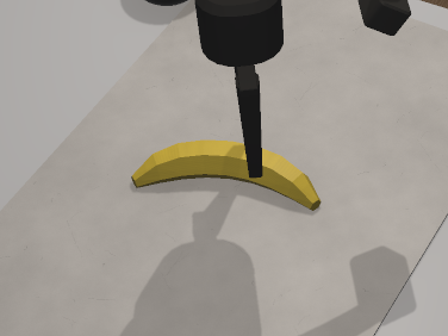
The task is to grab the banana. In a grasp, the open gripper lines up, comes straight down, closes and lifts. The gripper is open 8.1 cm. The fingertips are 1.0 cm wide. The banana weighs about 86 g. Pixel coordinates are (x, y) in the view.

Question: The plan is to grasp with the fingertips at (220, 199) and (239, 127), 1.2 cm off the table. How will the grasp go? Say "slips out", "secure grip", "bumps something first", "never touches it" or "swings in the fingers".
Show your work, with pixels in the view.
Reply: Way in: clear.
The fingers overlap it by 1.8 cm from their tips.
Width at the pads: 3.3 cm
Once gripped, the pads press on it head-on.
Weight: about 86 g
Center of mass: (228, 167), 0.7 cm horizontally from the middle of where it's gripped
The pads can hold that.
Answer: secure grip
